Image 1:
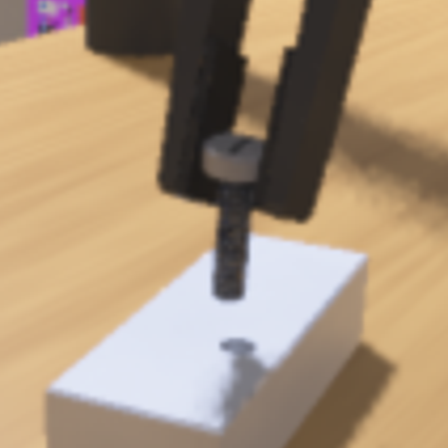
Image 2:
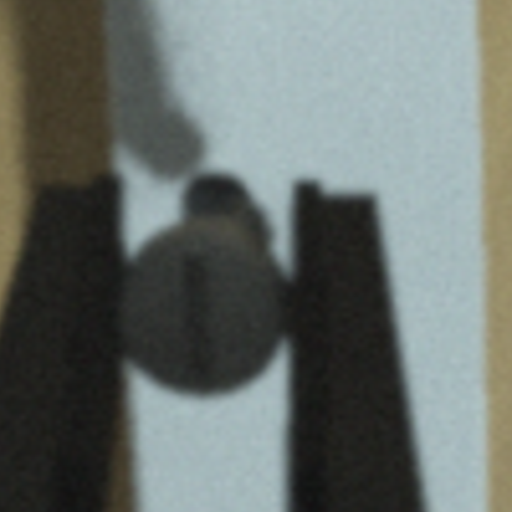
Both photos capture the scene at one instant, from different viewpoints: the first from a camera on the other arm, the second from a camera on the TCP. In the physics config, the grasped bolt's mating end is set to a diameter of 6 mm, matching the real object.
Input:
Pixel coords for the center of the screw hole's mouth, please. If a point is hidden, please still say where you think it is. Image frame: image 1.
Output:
(238, 346)
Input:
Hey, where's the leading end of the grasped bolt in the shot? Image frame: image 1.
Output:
(228, 294)
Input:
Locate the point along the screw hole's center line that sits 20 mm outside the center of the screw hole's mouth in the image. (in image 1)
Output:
(242, 237)
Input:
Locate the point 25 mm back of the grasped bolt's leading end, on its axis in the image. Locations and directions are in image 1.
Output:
(239, 157)
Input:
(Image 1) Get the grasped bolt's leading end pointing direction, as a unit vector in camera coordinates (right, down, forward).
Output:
[-0.02, 0.88, 0.47]
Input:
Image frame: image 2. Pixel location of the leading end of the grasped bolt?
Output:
(240, 233)
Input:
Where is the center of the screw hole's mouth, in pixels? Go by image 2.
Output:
(216, 207)
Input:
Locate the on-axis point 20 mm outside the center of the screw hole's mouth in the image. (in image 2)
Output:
(206, 274)
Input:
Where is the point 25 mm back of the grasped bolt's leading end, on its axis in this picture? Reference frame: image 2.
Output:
(202, 308)
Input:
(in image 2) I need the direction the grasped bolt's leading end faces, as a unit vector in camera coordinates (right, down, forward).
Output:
[0.09, -0.01, 1.00]
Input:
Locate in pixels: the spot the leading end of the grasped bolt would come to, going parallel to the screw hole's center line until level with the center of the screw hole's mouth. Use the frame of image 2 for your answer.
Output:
(242, 204)
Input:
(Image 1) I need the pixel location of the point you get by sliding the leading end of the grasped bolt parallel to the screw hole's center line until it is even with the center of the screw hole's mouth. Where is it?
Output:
(226, 344)
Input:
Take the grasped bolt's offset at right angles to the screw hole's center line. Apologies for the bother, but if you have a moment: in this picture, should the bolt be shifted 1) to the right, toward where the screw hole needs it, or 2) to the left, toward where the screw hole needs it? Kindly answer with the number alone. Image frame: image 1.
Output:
1
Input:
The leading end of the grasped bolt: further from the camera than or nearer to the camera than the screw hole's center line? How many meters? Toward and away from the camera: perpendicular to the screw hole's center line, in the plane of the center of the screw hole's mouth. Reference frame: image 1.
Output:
Further, 0.001 m
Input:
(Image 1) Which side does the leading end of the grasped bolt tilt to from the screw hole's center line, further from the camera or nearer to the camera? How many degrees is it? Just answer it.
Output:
Further, 5°
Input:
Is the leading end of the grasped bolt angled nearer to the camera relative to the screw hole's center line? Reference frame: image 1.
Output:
No
